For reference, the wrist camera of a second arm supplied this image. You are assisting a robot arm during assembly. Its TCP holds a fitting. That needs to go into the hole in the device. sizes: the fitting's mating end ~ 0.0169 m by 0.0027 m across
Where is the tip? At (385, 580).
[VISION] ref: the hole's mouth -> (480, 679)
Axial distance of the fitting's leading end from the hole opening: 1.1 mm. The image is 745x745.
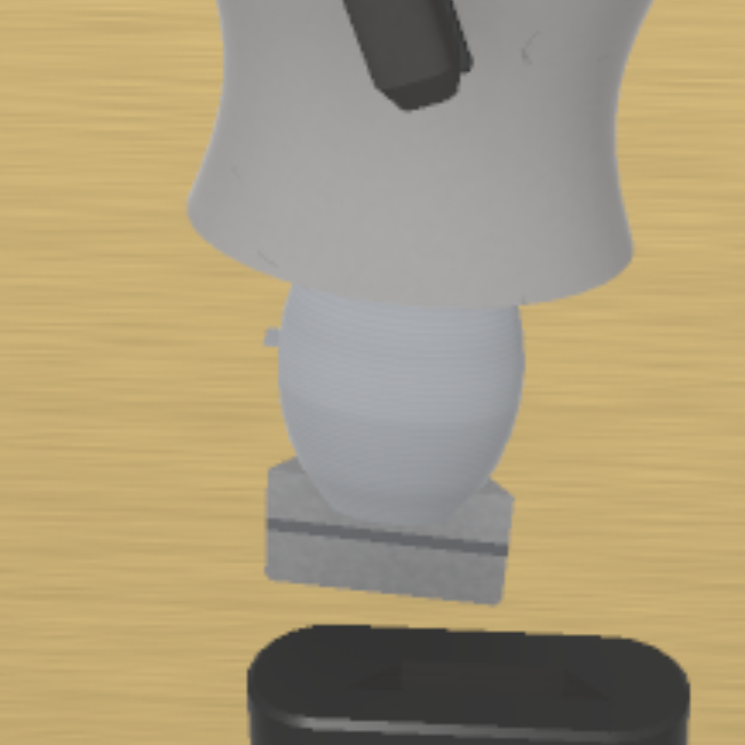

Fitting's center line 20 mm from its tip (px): (400, 365)
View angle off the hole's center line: 51.5 degrees
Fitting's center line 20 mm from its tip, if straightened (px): (379, 337)
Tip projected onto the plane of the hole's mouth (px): (385, 592)

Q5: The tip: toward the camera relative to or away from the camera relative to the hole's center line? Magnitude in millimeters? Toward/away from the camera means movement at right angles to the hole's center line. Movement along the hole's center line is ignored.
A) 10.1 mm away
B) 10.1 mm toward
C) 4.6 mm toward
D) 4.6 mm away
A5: A

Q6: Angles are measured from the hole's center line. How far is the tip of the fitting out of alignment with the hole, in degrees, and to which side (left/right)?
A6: 4.1 degrees, left

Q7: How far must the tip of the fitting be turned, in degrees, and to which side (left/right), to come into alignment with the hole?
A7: 4.1 degrees, right

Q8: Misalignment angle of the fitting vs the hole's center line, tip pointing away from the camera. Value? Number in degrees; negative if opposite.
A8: 9.4

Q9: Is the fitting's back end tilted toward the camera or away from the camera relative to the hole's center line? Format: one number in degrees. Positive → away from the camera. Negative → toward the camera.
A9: -9.4

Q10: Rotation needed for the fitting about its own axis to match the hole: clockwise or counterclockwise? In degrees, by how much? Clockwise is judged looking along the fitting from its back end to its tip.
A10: 0.0 degrees
